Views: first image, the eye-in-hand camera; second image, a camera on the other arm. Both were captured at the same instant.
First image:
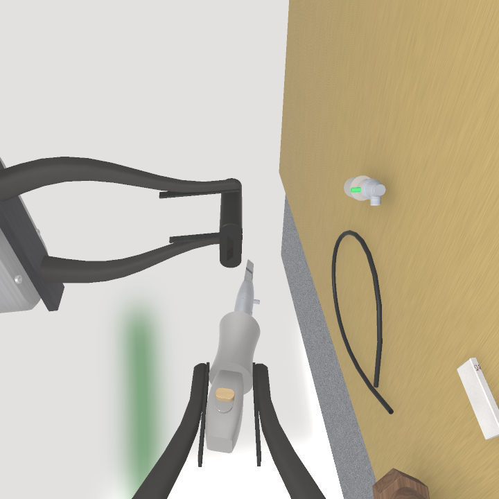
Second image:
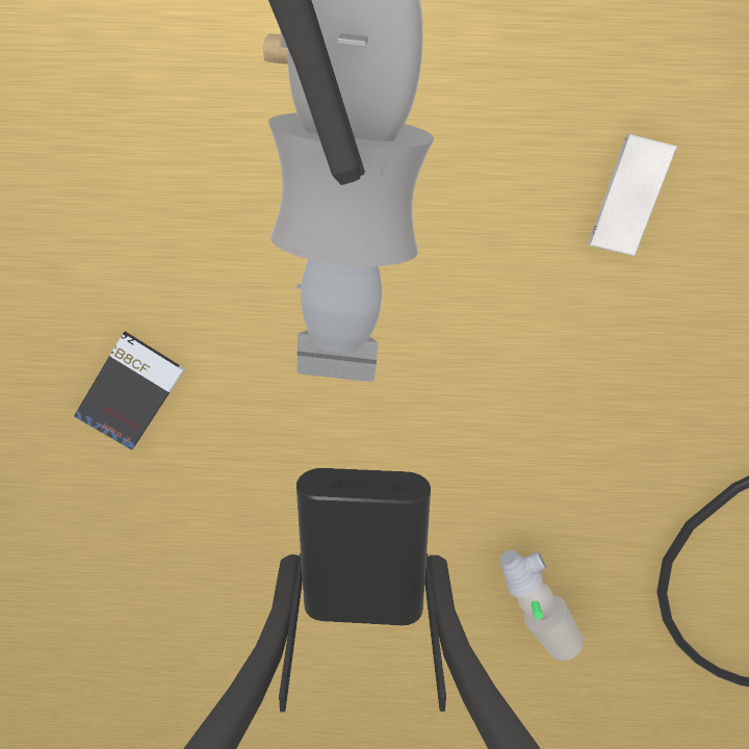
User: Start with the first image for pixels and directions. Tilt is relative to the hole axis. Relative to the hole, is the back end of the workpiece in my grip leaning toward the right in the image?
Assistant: No
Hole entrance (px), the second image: [367, 484]
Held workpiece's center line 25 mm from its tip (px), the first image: [242, 317]
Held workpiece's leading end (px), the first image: [250, 270]
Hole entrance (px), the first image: [230, 248]
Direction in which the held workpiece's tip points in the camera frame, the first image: [0.13, -0.74, 0.66]
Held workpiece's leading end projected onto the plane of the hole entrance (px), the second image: [338, 458]
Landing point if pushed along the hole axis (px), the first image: [249, 237]
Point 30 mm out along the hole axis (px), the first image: [229, 294]
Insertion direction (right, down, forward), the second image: [-0.01, 0.87, 0.49]
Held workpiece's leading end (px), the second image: [336, 374]
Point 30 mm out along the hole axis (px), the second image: [367, 366]
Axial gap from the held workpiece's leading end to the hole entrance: 23 mm
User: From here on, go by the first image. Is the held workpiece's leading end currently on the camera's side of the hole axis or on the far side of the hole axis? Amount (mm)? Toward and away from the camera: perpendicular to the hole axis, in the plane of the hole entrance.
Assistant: Camera's side, 7 mm
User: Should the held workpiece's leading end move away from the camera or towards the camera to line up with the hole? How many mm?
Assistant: Away, 7 mm
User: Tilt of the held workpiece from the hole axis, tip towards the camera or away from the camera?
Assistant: Towards
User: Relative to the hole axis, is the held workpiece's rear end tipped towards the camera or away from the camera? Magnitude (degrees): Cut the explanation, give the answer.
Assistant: Away, 5 degrees
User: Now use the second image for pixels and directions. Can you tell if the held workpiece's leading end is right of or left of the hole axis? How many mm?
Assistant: Left, 7 mm
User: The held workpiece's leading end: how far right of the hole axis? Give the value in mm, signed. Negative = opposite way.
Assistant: -7
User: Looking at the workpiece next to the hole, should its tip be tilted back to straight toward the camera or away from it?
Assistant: Its tip should be tilted back toward the camera.
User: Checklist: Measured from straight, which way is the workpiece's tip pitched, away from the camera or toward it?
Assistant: The tip is pitched 9° away from the camera.
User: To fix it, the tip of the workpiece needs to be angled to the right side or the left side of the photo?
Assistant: It needs to be angled to the right side.
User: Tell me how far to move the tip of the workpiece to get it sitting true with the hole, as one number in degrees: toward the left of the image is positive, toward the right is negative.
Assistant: -4°
